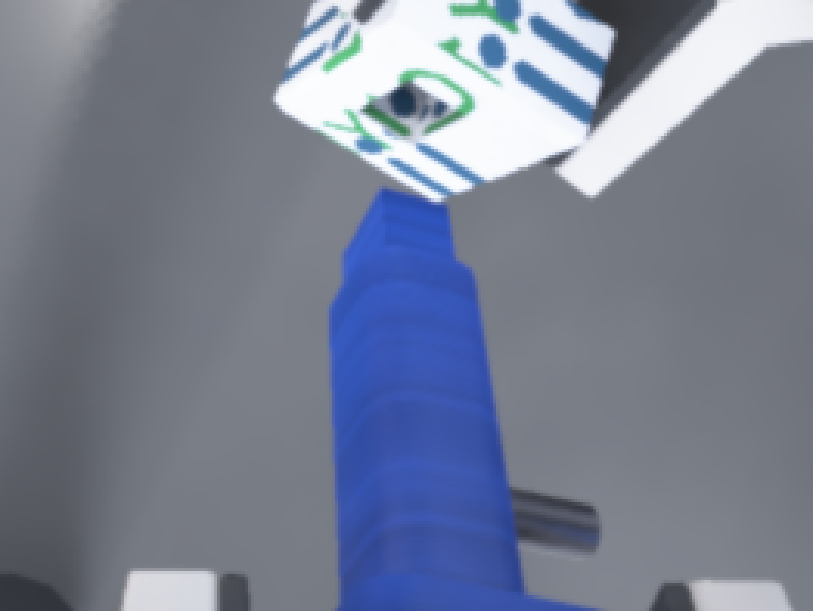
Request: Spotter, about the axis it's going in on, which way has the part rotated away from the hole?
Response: Counterclockwise
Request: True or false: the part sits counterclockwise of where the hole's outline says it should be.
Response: True.
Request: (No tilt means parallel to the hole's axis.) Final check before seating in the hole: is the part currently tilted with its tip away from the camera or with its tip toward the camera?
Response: It is tilted with its tip 24° away from the camera.
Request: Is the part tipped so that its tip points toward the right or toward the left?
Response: Its tip points toward the left.
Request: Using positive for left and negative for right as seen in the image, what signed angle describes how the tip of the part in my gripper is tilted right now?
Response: 16°
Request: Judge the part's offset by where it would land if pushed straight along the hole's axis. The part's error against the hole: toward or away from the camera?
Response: Toward
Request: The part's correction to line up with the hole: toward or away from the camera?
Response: Away
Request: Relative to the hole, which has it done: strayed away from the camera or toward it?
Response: toward
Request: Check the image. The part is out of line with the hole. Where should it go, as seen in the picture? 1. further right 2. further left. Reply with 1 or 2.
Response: 2
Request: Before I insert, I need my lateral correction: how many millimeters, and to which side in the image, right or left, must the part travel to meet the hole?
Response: 2 mm, left
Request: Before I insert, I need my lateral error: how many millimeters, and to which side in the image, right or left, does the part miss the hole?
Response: 2 mm, right
